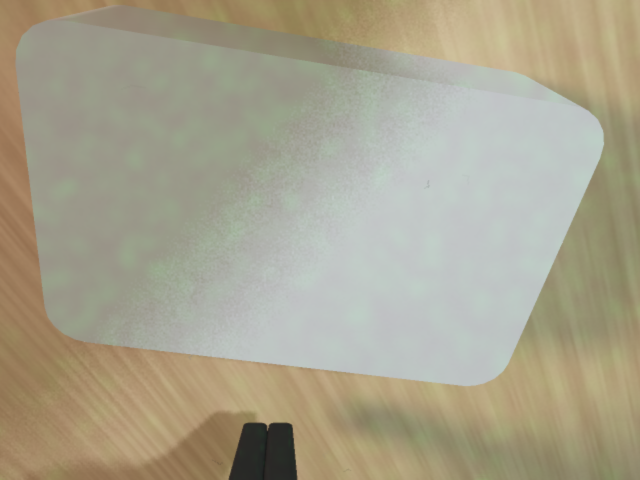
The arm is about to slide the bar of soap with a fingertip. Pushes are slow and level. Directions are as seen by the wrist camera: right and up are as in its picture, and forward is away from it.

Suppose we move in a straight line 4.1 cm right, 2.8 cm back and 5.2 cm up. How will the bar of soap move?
It slides, and turns counterclockwise by about 40° (seen from above).

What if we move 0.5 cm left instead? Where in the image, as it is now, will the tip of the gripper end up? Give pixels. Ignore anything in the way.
[247, 437]

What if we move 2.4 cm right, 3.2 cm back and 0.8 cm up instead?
[389, 460]
